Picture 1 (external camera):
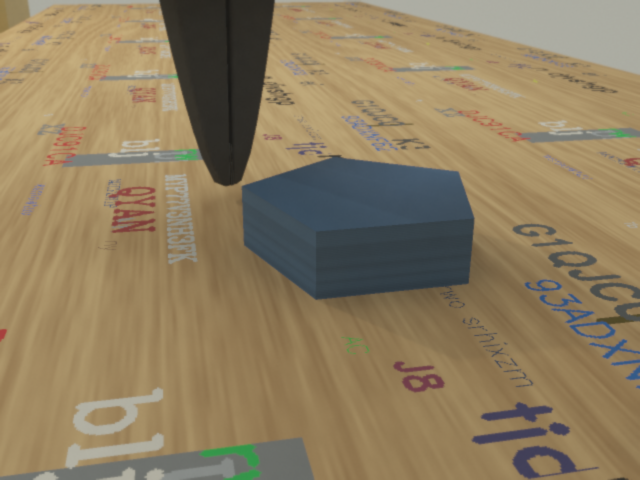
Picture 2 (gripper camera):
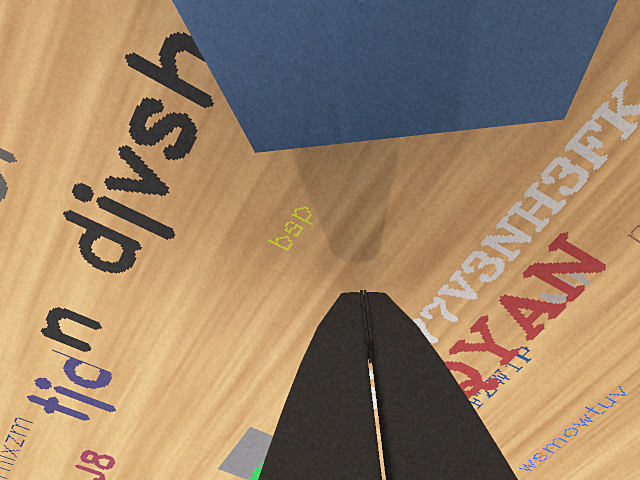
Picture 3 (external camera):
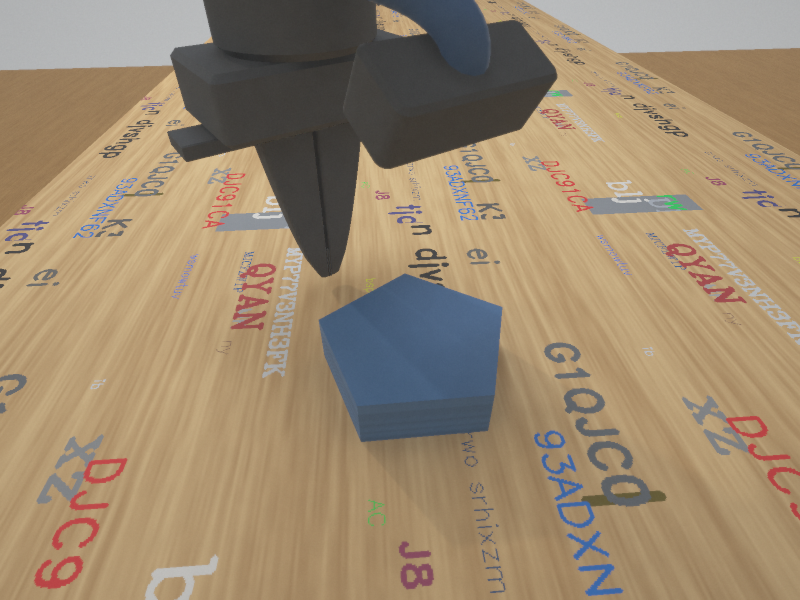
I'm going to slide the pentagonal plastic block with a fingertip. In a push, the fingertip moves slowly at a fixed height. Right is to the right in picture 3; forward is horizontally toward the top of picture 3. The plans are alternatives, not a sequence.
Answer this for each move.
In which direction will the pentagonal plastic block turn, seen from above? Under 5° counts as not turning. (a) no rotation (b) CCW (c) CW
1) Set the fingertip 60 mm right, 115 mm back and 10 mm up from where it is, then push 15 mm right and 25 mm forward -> b
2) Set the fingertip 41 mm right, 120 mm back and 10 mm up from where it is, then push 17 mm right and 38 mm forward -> b
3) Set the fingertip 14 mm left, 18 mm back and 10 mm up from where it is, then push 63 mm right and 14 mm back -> c
